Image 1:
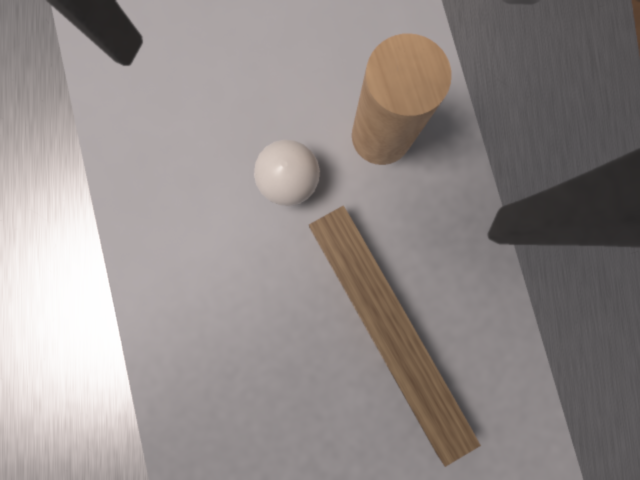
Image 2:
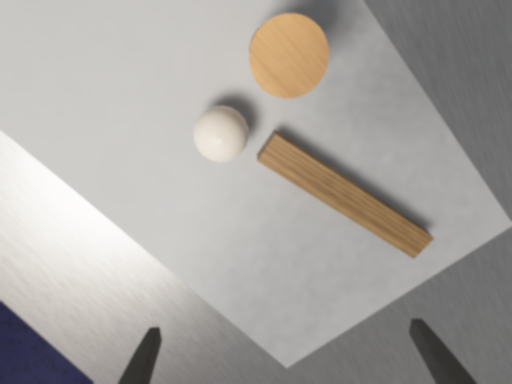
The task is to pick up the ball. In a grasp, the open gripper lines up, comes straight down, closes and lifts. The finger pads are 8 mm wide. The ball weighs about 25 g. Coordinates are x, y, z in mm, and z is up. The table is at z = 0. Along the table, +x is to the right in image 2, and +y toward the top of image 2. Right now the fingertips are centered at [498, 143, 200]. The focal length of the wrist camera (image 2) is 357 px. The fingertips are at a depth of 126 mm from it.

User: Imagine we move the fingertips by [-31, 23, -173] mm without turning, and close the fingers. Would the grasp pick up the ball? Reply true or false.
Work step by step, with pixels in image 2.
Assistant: Open fingertips: [167, 138] and [281, 135]
Their height above the table: 26 mm
Way in: clear.
The fingers overlap it by 17 mm from their tips.
Width at the pads: 40 mm
Once gripped, the pads press on it about 10° from head-on.
Weight: about 25 g
Center of mass: [221, 134], 1 mm horizontally from the middle of where it's gripped
The pads can hold that.
Answer: true
